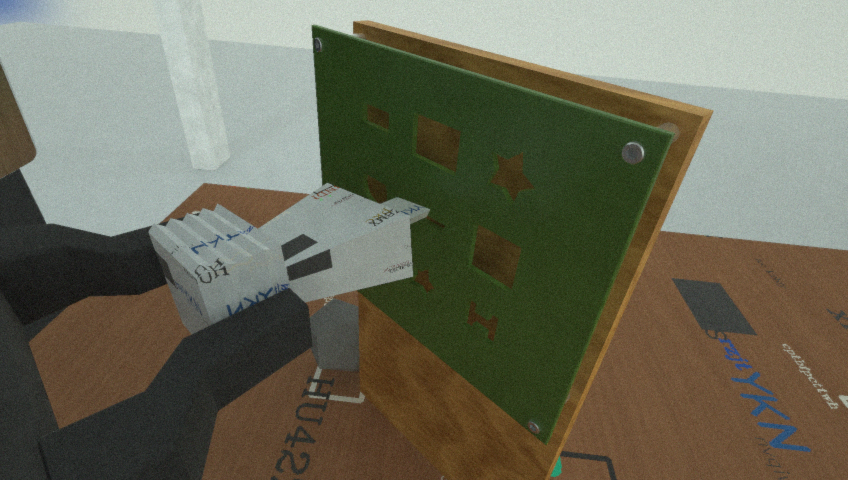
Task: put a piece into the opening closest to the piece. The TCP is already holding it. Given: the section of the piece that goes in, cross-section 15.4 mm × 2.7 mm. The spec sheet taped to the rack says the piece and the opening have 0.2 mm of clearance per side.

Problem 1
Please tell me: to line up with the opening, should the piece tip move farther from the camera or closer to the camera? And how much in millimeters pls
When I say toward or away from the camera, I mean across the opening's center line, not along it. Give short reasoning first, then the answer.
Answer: Leading end at x=413, y=206, opening at x=427, y=219
Gap along the axis ≈ 7.5 mm
Pushed straight in, it lands at x=430, y=199
Its miss has a component of 10.9 px closer to the camera
Scale that way ≈ 1.93 px/mm
Offset = 10.9 / 1.93 = 5.6 mm
Answer: farther, 5.6 mm
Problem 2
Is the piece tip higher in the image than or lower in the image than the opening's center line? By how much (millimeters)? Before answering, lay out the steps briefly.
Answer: Leading end at x=413, y=206, opening at x=427, y=219
Gap along the axis ≈ 7.5 mm
Pushed straight in, it lands at x=430, y=199
Its miss has a component of 17.2 px up in the image
Scale that way ≈ 3.01 px/mm
Offset = 17.2 / 3.01 = 5.7 mm
Answer: higher, 5.7 mm
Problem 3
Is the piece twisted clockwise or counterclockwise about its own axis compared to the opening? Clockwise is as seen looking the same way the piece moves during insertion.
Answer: counterclockwise
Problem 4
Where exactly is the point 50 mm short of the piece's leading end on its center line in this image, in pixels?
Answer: x=268, y=270
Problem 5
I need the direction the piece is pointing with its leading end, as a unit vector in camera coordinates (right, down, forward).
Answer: [0.71, -0.36, 0.61]
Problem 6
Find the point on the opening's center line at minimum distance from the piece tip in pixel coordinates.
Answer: x=411, y=227
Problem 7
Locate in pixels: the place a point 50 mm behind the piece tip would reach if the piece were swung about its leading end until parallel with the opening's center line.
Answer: x=268, y=270
